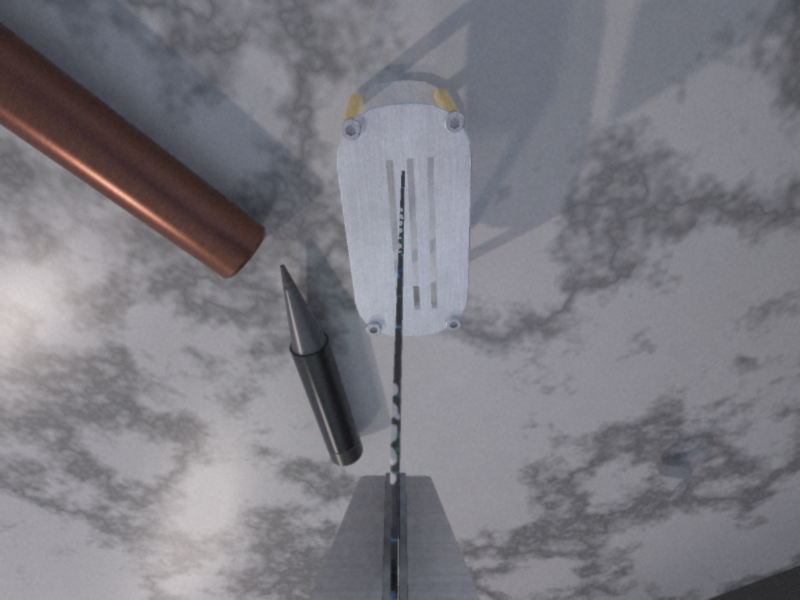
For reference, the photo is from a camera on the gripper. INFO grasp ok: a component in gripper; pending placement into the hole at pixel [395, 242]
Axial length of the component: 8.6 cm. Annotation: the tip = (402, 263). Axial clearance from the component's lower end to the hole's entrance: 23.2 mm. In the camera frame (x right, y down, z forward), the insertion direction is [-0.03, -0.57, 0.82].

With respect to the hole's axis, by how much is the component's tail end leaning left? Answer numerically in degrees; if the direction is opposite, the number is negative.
3

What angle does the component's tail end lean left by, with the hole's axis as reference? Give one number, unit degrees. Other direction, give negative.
3

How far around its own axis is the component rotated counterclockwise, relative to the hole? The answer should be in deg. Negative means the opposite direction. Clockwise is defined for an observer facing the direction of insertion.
-4

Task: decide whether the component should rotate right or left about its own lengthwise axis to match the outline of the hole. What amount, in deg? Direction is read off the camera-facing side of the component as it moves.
4° left

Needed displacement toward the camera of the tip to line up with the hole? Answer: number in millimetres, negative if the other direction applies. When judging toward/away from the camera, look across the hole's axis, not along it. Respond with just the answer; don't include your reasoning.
-5.6

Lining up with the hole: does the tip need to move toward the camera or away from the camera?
away

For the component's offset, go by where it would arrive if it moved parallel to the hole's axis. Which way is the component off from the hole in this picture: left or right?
right

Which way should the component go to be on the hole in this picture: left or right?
left

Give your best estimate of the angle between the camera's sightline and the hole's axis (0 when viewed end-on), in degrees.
28

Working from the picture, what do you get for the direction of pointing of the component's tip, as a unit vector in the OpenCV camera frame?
[0.02, -0.57, 0.82]

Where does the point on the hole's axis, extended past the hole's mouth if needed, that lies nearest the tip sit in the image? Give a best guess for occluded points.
(397, 280)

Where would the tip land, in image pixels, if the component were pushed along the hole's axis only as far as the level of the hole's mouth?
(399, 227)
